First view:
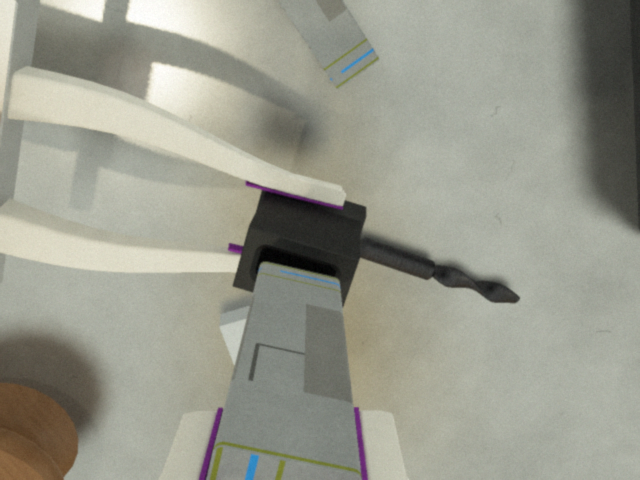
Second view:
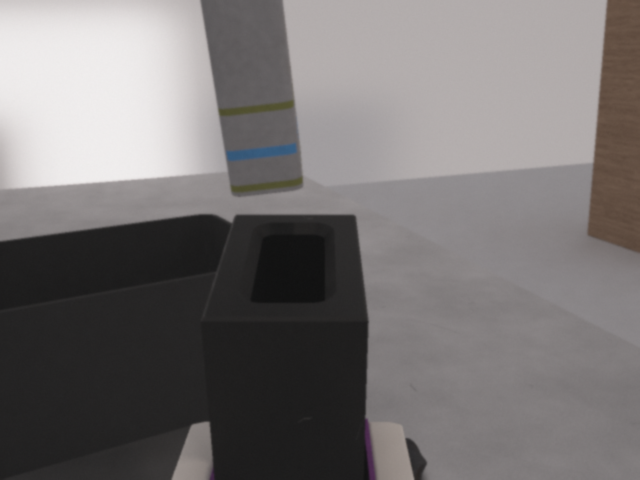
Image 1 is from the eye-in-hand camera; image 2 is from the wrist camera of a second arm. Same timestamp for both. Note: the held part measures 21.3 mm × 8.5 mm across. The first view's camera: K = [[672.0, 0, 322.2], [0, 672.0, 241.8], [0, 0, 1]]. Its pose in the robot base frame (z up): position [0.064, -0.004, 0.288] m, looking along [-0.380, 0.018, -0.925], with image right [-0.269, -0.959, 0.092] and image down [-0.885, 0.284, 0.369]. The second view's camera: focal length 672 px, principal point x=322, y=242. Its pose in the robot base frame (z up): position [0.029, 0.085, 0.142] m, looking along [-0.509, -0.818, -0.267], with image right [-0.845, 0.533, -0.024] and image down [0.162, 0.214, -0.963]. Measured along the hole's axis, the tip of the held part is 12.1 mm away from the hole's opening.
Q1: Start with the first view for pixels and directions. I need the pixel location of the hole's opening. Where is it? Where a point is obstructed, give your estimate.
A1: x=294, y=273
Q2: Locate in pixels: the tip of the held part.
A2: x=297, y=284
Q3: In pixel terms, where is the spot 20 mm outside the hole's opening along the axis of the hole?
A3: x=287, y=304
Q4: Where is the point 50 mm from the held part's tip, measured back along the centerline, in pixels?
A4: x=291, y=371
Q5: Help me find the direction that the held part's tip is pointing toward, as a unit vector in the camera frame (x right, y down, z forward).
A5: [-0.01, -0.27, 0.96]
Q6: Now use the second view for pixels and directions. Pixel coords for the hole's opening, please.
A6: x=290, y=257
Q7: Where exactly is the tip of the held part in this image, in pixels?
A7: x=269, y=169
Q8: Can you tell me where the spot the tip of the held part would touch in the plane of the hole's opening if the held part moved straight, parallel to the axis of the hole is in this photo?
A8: x=272, y=253
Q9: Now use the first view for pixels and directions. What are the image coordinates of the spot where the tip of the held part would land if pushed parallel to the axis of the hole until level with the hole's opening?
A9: x=301, y=266
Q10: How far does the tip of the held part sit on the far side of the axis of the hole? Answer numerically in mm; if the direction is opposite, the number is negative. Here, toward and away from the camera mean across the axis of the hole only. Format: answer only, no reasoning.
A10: -2.5
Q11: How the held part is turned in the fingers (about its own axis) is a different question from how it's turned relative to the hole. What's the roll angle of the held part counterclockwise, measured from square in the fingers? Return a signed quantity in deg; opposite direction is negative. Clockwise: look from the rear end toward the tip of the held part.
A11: -14
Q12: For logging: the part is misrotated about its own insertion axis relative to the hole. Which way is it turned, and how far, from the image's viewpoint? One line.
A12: counterclockwise 3 degrees
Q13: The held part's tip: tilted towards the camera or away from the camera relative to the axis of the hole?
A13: Away
